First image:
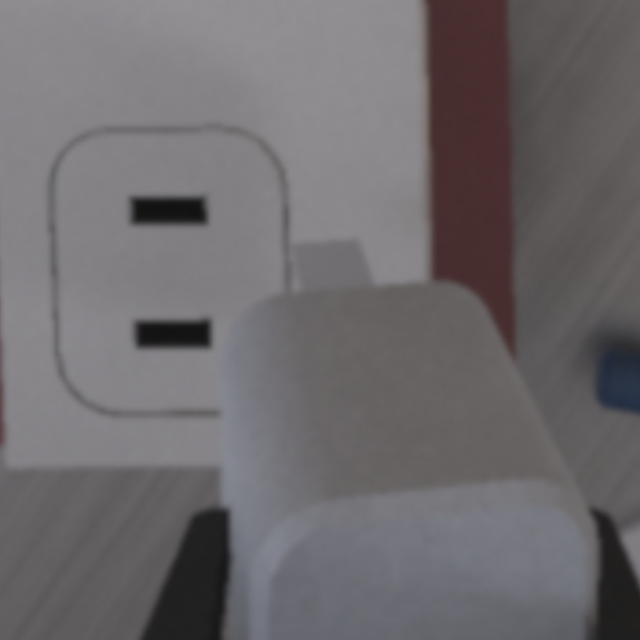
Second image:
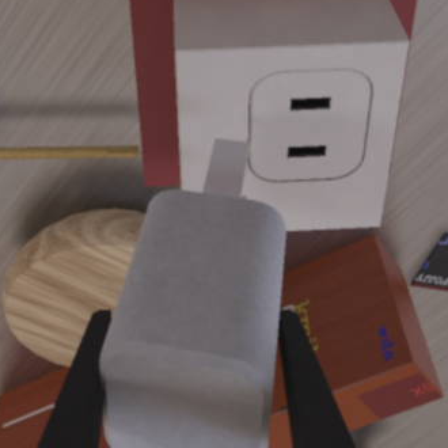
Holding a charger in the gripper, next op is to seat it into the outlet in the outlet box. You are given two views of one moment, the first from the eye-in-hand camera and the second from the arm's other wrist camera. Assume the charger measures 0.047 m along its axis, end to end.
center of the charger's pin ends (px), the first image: [323, 311]
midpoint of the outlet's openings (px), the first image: [170, 272]
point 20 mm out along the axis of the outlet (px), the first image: [127, 363]
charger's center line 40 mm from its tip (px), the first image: [407, 606]
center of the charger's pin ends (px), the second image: [231, 169]
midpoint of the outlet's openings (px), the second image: [308, 128]
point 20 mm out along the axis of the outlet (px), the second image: [329, 209]
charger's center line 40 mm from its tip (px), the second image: [192, 370]
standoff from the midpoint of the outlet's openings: 0.97 cm
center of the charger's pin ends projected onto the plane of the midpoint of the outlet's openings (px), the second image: [227, 132]
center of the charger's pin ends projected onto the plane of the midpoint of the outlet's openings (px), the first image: [331, 270]
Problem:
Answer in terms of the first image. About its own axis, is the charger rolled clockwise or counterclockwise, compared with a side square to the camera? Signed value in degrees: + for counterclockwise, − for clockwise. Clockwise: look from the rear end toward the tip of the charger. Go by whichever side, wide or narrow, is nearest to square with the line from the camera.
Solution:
-15
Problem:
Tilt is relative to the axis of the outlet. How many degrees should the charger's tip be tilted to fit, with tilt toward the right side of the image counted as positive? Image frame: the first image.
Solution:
13°
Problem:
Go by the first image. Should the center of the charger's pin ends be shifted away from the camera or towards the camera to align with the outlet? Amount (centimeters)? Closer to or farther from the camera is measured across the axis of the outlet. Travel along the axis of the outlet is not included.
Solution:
away, 0.55 cm
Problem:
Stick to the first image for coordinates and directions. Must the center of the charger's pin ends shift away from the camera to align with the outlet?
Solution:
yes
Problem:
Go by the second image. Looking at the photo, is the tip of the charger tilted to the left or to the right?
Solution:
To the right.
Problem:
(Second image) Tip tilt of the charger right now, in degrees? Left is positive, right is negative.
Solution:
-11°
